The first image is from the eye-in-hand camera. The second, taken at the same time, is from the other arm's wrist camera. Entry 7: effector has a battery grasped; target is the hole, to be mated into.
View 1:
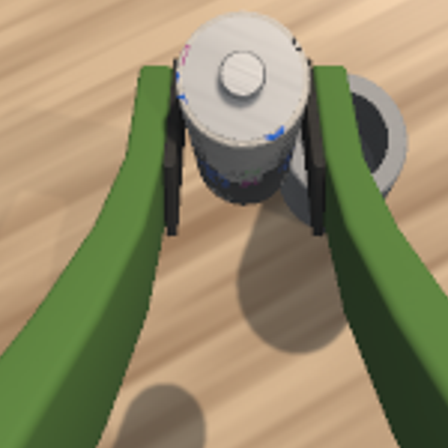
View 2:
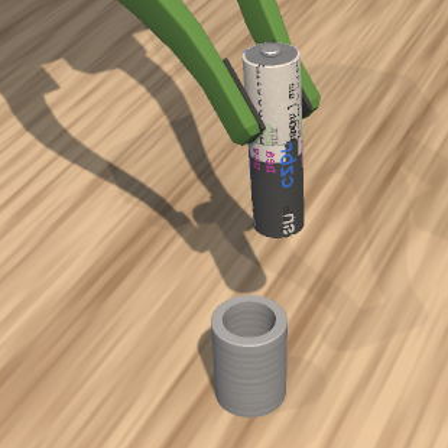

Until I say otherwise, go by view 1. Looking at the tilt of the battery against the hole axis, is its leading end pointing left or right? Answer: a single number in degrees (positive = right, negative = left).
0
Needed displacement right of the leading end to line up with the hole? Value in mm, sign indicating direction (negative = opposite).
+17
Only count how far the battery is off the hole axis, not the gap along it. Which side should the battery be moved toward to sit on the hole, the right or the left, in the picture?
right
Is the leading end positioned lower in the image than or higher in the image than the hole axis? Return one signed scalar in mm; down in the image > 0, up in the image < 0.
+7
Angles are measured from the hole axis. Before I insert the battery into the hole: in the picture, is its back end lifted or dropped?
Dropped
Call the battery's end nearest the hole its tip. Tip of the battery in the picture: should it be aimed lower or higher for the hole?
lower
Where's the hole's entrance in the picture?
(344, 135)
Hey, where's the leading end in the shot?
(243, 153)
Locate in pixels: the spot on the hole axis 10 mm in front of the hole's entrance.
(349, 120)
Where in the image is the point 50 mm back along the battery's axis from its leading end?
(242, 76)
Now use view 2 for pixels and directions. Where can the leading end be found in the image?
(278, 224)
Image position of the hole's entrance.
(249, 319)
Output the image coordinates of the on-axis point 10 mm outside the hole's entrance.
(248, 292)
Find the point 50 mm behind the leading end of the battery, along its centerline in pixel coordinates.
(271, 53)
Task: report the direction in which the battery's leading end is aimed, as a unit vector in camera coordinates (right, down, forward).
[0.03, 0.75, 0.66]
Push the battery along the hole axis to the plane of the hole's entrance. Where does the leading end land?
(278, 280)
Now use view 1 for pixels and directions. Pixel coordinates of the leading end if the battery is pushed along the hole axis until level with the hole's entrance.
(244, 182)
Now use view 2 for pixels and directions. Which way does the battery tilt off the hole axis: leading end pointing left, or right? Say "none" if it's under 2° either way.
Right
